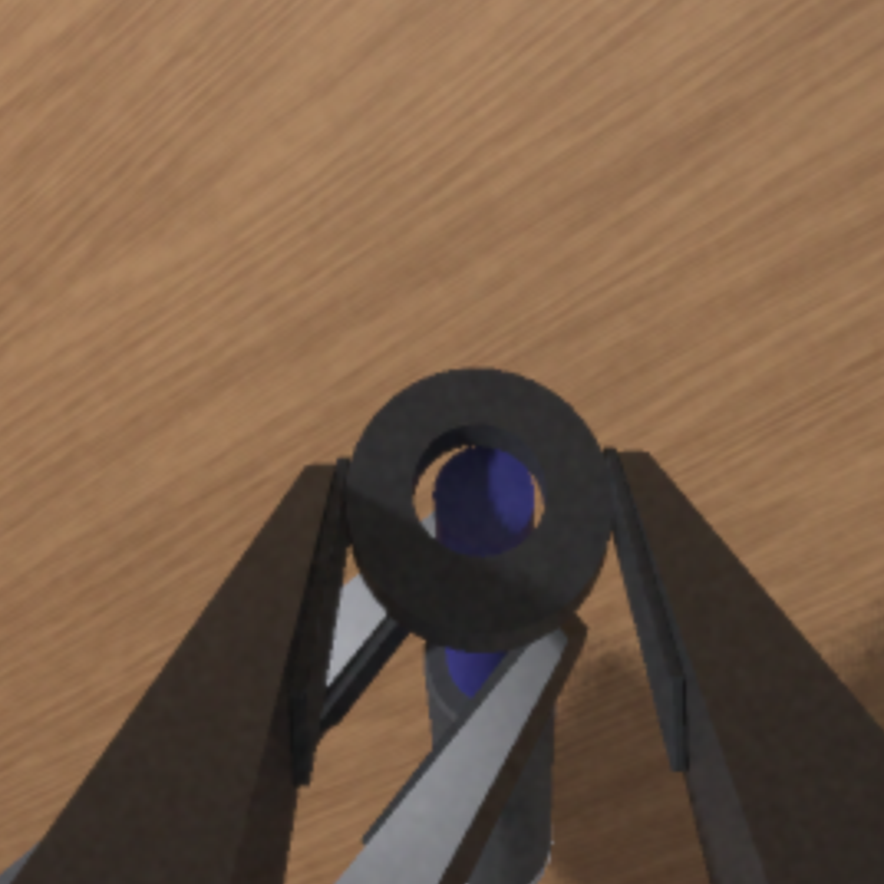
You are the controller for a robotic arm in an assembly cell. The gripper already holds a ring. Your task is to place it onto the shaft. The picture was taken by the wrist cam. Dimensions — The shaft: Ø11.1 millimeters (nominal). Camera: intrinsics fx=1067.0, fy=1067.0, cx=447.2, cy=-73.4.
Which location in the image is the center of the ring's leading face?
(478, 508)

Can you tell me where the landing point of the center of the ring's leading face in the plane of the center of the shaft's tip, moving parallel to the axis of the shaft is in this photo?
(478, 518)

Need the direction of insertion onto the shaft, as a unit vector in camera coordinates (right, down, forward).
[0.04, 0.84, 0.55]

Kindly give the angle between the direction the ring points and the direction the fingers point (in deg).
58

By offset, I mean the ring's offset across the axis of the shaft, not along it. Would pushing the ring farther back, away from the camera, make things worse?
No

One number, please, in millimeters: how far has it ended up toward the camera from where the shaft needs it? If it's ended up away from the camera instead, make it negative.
+2.6 mm

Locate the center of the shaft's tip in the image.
(483, 493)

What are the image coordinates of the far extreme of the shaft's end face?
(481, 445)

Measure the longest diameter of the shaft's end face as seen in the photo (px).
102

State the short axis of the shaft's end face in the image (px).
100

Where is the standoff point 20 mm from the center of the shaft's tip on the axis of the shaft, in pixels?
(479, 382)

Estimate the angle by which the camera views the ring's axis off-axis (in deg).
28

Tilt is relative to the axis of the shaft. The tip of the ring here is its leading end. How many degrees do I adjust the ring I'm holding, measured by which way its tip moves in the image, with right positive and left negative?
3°

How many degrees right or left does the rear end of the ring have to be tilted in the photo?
3° left.

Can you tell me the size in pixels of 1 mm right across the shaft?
9.2

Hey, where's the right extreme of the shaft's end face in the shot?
(534, 491)

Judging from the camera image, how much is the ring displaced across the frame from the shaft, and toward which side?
0.6 mm toward the left

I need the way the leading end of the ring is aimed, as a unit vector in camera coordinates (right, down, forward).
[-0.01, 0.84, 0.55]

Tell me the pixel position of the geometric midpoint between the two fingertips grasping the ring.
(477, 484)
